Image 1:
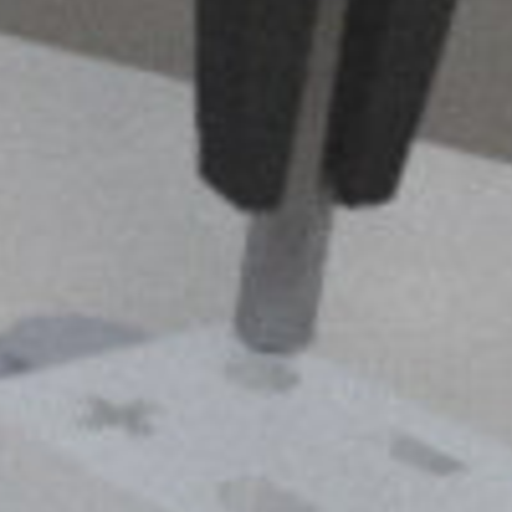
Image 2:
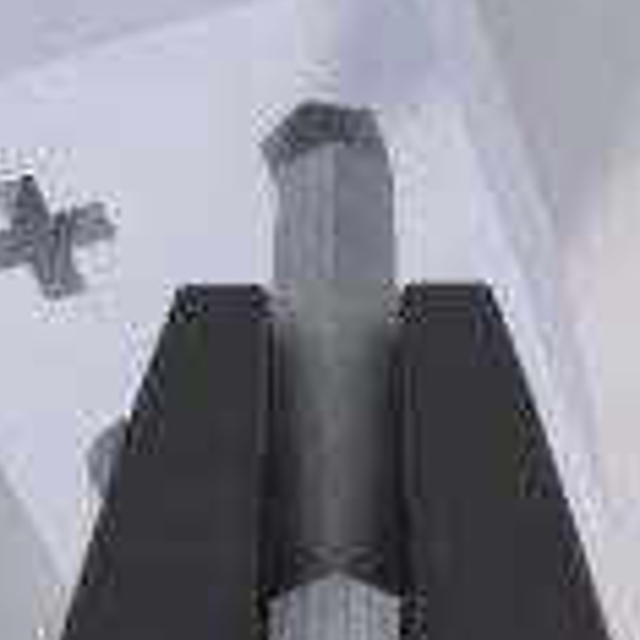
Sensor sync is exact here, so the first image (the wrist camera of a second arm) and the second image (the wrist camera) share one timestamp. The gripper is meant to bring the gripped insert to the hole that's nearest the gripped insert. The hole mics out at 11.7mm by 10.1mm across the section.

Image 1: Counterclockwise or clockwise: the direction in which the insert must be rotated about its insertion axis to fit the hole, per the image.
counterclockwise
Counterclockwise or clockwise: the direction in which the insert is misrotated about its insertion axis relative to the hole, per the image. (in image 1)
clockwise
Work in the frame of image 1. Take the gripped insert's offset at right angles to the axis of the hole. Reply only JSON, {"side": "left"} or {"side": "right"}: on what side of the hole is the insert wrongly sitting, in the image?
{"side": "right"}
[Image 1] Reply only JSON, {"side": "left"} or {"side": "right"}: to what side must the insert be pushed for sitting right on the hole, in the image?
{"side": "left"}
